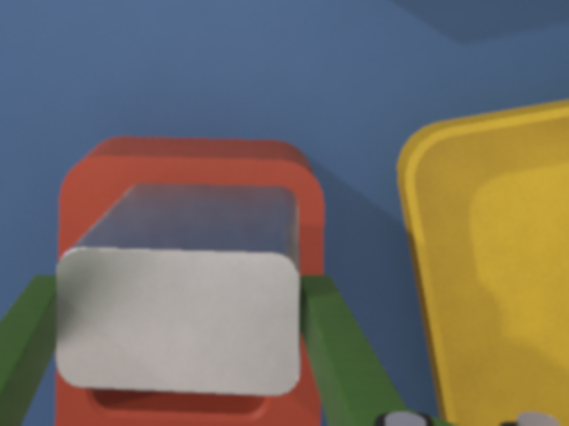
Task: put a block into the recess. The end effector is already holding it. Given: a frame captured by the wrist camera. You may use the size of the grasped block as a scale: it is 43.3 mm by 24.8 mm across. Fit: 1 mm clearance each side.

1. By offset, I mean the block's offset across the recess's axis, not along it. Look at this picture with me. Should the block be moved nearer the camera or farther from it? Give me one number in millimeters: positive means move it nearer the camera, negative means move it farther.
-36.5 mm

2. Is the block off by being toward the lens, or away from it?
Toward the lens, 36.5 mm.

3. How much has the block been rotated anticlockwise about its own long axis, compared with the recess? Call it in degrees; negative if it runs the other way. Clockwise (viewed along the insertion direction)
+1

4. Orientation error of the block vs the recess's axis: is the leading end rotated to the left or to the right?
right

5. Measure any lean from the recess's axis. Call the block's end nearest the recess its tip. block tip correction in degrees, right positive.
-4

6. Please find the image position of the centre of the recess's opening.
[178, 362]

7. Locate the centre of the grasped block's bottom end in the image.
[210, 234]

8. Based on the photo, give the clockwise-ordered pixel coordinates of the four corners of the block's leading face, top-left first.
[124, 182], [298, 185], [298, 287], [123, 281]

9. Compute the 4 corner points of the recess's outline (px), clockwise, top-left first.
[92, 308], [267, 313], [265, 417], [90, 411]

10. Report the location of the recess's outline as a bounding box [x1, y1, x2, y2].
[90, 308, 267, 417]

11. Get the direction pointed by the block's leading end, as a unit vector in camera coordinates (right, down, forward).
[0.10, 0.01, 0.99]

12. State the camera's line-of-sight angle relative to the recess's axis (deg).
22

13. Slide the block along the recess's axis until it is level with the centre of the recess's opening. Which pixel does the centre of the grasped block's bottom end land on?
[211, 225]

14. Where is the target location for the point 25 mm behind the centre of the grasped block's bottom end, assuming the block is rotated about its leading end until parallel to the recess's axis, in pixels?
[206, 263]

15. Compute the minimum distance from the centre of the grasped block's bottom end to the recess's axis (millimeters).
36.6
